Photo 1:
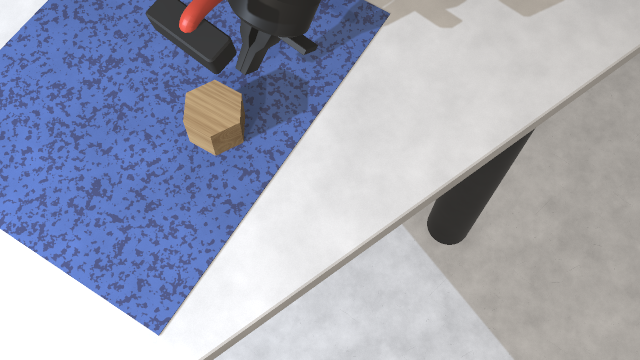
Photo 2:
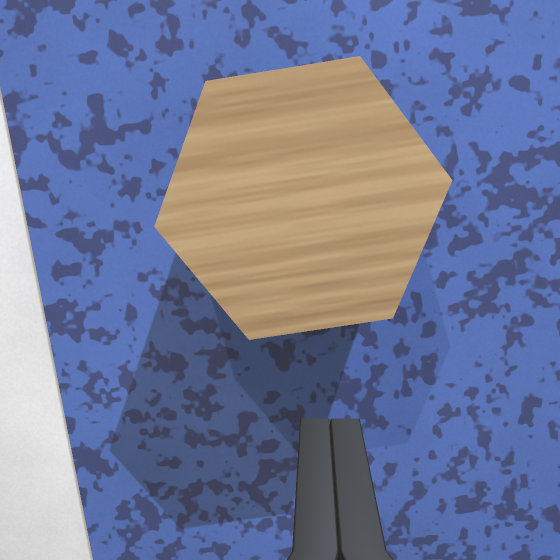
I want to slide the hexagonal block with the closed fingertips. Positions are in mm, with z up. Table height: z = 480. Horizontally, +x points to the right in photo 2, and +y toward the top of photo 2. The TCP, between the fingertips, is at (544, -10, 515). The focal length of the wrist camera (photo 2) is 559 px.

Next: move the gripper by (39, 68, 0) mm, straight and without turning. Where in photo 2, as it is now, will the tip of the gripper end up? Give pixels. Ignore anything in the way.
(531, 112)

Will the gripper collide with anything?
Yes

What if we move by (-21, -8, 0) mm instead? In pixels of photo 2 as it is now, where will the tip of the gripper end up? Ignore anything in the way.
(231, 476)

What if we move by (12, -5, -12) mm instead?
(371, 439)

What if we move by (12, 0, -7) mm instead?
(375, 432)
